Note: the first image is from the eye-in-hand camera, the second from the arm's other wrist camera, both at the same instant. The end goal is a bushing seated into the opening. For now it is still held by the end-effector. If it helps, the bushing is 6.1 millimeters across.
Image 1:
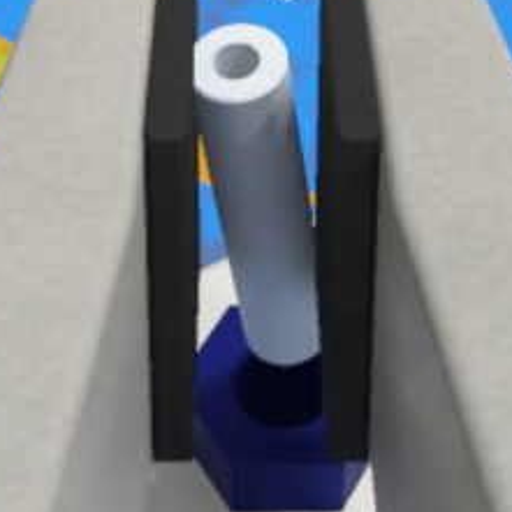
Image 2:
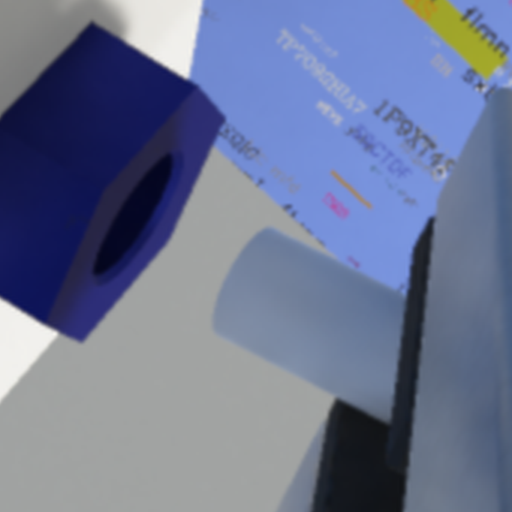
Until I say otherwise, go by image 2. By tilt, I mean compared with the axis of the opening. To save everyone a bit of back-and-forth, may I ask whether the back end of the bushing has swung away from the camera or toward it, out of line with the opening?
Toward

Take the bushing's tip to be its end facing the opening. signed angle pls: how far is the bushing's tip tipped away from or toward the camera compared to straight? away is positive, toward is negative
+7°

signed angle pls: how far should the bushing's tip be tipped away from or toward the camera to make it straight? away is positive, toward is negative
-7°

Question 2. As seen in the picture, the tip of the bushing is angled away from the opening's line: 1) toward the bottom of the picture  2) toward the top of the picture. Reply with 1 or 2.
1
